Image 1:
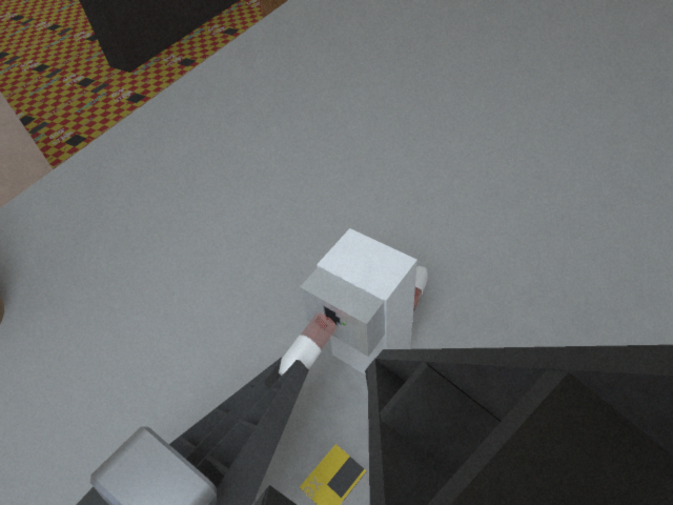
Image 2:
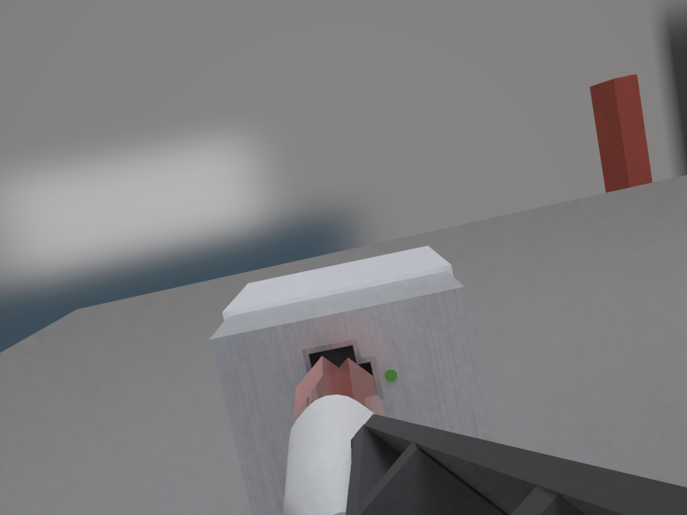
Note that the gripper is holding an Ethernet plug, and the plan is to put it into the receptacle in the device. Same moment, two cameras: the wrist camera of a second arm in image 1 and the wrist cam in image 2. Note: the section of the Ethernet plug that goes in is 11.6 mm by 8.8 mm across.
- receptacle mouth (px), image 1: (330, 315)
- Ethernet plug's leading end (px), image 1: (327, 320)
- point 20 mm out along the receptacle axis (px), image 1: (307, 344)
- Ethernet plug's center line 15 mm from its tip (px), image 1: (310, 343)
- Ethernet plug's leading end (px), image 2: (338, 392)
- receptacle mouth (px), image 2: (338, 385)
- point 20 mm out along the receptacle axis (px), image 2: (337, 438)
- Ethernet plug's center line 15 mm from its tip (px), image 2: (342, 440)
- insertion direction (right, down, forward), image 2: [0.00, -0.13, 0.99]
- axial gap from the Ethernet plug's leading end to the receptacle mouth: 3.0 mm
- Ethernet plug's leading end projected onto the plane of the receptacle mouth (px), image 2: (338, 385)
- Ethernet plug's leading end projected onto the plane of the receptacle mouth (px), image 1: (330, 315)
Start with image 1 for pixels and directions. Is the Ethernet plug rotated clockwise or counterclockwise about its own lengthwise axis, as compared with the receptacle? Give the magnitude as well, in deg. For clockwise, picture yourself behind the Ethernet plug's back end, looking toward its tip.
40° counterclockwise
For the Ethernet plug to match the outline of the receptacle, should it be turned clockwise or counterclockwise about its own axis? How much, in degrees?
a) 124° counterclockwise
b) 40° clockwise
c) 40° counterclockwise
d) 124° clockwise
b
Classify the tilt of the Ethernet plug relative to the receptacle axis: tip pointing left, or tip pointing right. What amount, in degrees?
3° left
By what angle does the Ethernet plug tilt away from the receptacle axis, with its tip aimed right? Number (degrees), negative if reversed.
-3
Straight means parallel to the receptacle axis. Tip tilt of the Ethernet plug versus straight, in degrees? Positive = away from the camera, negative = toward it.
-4°
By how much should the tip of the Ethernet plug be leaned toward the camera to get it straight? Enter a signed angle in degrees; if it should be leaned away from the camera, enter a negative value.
-4°
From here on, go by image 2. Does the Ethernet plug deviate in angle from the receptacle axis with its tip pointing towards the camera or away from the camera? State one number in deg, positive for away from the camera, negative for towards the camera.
-4
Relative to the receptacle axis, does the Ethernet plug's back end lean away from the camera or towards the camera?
away
